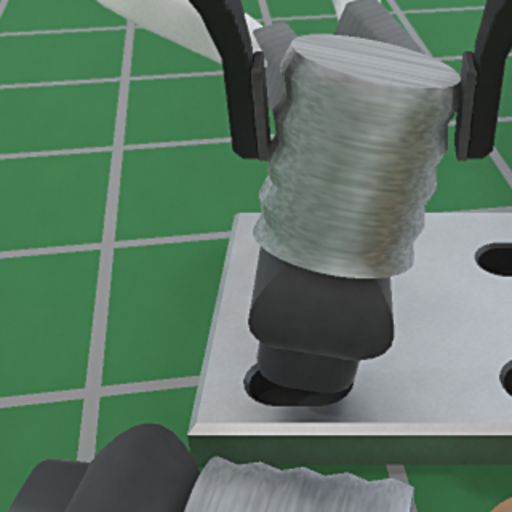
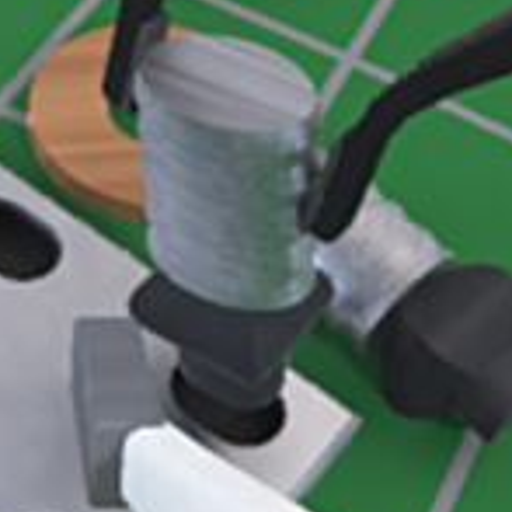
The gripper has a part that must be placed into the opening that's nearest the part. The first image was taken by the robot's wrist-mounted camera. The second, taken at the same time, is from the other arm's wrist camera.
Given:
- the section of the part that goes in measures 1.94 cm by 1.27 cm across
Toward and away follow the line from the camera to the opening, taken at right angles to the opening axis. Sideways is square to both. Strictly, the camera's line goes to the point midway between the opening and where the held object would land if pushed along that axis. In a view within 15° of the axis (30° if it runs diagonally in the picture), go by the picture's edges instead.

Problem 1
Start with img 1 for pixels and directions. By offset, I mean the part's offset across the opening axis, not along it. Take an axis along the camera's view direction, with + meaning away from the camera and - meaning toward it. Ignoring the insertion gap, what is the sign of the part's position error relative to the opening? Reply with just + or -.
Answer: -
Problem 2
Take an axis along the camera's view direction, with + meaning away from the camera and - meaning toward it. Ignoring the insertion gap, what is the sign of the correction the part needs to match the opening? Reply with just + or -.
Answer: +
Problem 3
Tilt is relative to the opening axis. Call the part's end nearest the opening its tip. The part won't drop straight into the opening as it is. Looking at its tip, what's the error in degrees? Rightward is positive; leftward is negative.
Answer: -12°
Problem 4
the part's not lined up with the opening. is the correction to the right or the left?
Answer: to the left
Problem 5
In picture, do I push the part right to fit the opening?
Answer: No
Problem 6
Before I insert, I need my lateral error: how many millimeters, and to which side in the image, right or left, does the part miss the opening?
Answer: 1.4 mm, right
